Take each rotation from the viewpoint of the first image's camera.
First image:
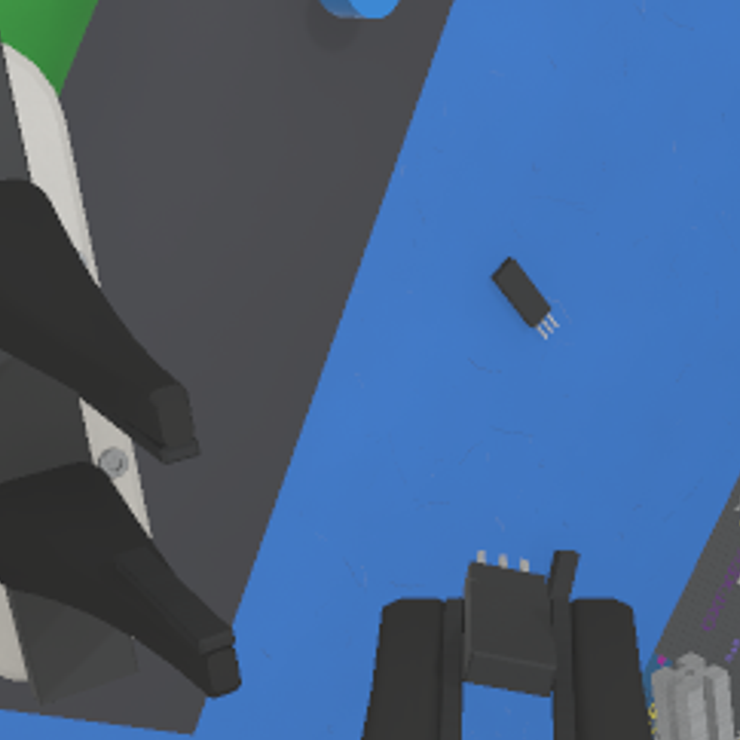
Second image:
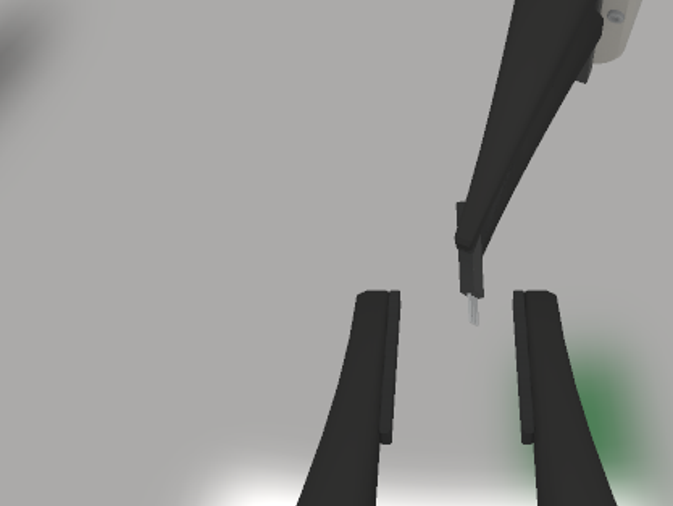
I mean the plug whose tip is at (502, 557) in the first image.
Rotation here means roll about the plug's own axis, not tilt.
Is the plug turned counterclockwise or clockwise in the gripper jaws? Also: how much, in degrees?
clockwise, 13°
